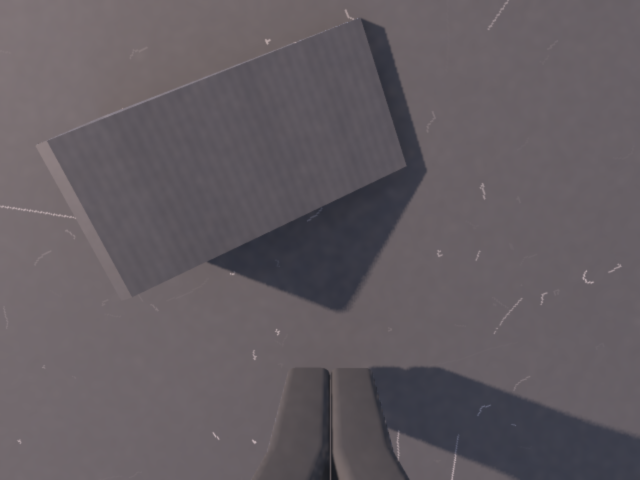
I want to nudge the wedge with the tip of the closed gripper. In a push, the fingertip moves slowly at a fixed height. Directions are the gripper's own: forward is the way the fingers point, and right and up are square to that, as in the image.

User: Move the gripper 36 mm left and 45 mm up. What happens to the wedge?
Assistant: It slides, and turns clockwise by about 40° (seen from above).

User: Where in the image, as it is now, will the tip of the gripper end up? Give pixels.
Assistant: (129, 192)

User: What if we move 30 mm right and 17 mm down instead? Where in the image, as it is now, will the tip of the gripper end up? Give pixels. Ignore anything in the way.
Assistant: (467, 463)
